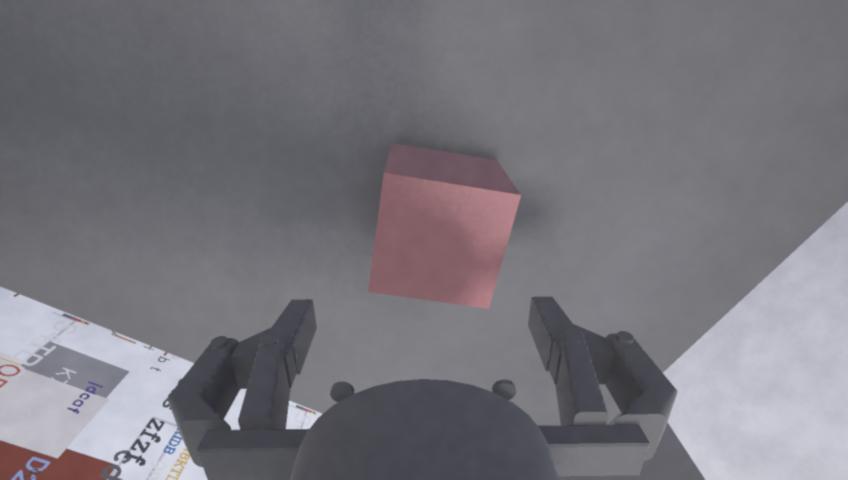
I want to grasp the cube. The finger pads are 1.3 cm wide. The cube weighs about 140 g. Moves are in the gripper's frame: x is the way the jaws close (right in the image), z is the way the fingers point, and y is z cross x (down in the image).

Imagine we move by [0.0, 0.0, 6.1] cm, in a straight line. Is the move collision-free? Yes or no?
Yes

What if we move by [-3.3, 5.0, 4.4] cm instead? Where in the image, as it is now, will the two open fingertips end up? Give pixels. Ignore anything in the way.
[282, 345] and [434, 343]

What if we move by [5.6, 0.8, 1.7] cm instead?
[463, 303] and [653, 301]

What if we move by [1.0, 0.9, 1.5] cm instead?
[350, 311] and [542, 308]
